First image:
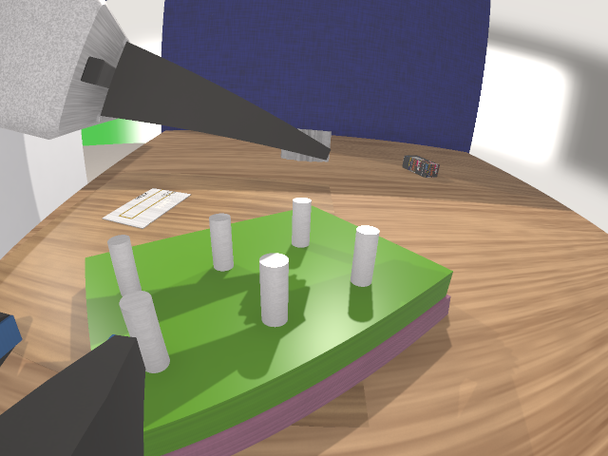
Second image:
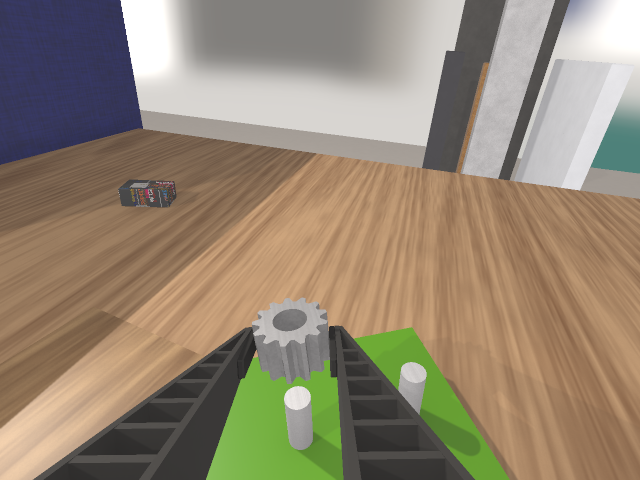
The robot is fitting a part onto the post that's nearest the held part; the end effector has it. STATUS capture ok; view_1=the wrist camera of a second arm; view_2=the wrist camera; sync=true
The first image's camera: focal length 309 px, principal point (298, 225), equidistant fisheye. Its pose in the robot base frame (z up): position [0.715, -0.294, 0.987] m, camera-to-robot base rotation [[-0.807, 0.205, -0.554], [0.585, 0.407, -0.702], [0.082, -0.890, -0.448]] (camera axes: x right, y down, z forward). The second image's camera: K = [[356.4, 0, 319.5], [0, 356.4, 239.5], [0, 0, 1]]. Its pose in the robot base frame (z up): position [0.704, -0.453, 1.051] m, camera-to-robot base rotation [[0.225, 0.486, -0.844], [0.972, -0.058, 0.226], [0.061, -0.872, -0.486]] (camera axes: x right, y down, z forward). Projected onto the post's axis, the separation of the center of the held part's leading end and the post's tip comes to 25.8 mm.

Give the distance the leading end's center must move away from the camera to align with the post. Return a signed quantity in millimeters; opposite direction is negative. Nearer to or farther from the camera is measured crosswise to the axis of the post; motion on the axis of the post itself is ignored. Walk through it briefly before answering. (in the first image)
The first image: leading end at (304, 159), post at (302, 200)
The second image: leading end at (295, 354), post at (297, 397)
Let g be the gap along the axis, d the offset away from the first image's camera, and s the offset to the right in the first image
s ≈ 0.7 mm
In the first image it looks 24.5 mm out along the axis: 0.95 g + 0.31 d = 24.5
In the second image it looks 0.7 mm across the axis (right is positive): -0.85 d + 0.53 s = 0.7
Solving: g = 25.9 mm, d = -0.4 mm
Answer: 0.4

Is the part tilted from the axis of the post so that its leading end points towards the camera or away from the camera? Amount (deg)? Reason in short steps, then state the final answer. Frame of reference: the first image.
If it were straight, the part would be seen about 80° from end-on
It's seen about 85° from end-on
Its back end leans 85 - 80 = 5° away from the camera, so its leading end points towards the camera
Answer: 5 deg towards

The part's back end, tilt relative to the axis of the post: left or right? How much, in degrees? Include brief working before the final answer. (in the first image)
Leading end at (304, 159)
10 mm back along its center line: (306, 142)
If it were straight, that would be at (305, 142)
The difference has a component of 0.7 px right
At about 1.71 px/mm, that's 0.7 / 1.71 = 0.4 mm
Its back end leans asin(0.4 / 10) = 2° that way, so its leading end points left
Answer: 2 deg right

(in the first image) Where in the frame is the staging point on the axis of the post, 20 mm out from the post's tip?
(303, 168)

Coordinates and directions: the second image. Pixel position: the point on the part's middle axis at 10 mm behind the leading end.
(292, 335)

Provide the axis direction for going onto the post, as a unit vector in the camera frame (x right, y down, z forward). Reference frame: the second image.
[0.03, 0.86, 0.50]

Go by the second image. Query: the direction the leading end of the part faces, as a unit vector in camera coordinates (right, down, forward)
[0.09, 0.90, 0.43]

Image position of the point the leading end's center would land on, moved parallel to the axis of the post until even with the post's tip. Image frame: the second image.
(298, 396)

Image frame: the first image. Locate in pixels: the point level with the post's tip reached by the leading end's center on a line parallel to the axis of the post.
(303, 200)

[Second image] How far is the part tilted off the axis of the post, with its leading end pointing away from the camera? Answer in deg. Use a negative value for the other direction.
-5
